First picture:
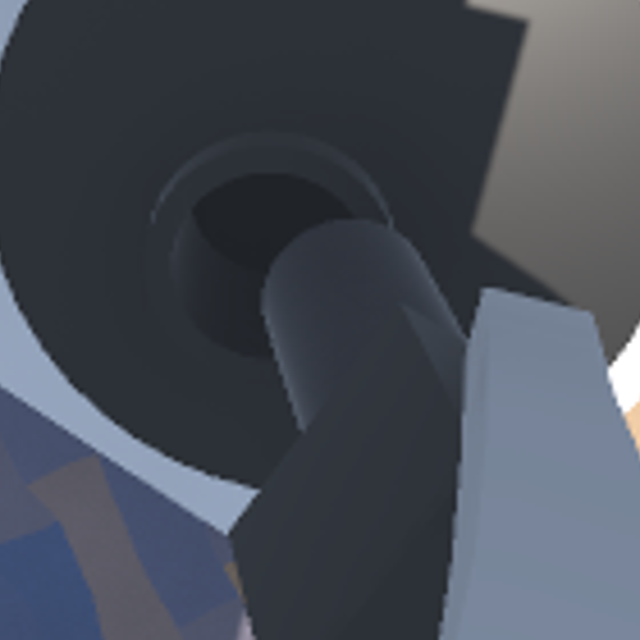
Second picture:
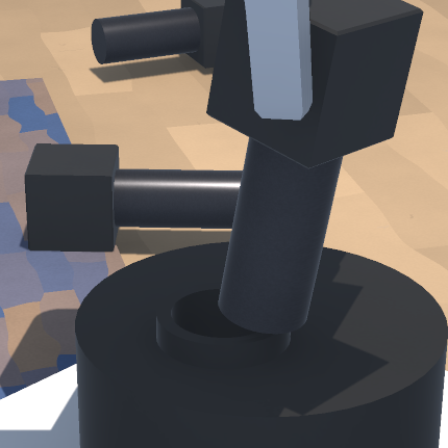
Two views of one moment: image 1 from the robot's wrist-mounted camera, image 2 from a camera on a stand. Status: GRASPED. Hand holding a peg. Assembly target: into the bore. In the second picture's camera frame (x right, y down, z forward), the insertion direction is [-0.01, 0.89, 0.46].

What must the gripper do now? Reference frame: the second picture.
Swing the peg's back end 9° to the left and 4° away from the viewer, pivoting on its tip. Shift the peg 7.4 mm to the left and 3.0 mm away from the viewer. Then slide it straight in.
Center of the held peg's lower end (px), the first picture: [346, 297]
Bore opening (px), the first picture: [270, 267]
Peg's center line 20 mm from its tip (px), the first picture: [385, 385]
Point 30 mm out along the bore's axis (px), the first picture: [262, 388]
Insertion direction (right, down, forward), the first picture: [-0.08, -0.36, 0.93]
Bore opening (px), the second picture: [223, 312]
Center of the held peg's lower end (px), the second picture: [262, 309]
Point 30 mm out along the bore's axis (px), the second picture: [224, 166]
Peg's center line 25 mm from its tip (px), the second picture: [286, 192]
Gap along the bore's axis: 2.5 mm
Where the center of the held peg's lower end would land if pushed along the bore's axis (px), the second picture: [262, 320]
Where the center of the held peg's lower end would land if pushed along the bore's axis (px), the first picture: [345, 289]
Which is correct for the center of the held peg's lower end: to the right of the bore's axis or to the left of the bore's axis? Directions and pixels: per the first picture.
Right
